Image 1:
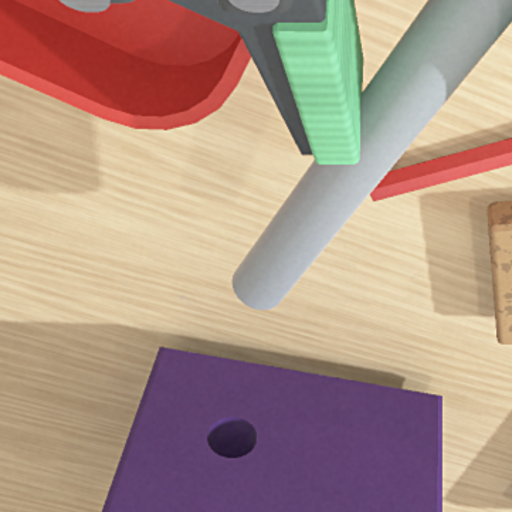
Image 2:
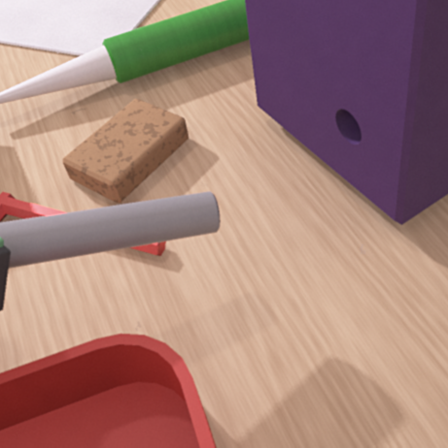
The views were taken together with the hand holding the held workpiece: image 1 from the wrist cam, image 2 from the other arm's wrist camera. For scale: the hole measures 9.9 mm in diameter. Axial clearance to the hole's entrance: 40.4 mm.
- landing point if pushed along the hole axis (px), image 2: (349, 133)
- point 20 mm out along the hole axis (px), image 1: (244, 372)
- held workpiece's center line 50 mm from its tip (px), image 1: (389, 115)
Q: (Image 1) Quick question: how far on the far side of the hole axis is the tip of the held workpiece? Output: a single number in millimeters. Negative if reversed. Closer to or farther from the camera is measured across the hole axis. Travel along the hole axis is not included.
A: 2.0
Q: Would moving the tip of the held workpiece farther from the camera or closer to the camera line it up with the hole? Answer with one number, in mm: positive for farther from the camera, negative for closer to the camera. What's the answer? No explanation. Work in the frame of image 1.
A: -2.0
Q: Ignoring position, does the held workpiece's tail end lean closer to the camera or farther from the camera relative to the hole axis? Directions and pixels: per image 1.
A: closer
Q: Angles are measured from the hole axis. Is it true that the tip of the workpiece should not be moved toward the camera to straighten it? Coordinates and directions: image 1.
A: No
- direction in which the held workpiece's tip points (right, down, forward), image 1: [-0.50, 0.54, 0.67]
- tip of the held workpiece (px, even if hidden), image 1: (257, 286)
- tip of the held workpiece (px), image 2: (214, 211)
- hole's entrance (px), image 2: (348, 126)
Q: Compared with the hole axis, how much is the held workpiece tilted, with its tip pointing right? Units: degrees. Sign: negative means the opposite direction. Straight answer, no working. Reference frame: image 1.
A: -15
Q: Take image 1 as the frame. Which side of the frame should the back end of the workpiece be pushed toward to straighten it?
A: Left
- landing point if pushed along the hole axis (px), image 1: (231, 428)
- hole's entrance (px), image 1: (232, 437)
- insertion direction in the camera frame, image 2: [0.81, -0.47, 0.36]
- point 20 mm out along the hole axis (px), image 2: (284, 163)
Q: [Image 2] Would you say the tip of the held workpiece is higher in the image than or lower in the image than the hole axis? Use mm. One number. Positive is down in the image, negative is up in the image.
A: 1.7
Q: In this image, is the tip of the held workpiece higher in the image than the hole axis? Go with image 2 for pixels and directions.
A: no
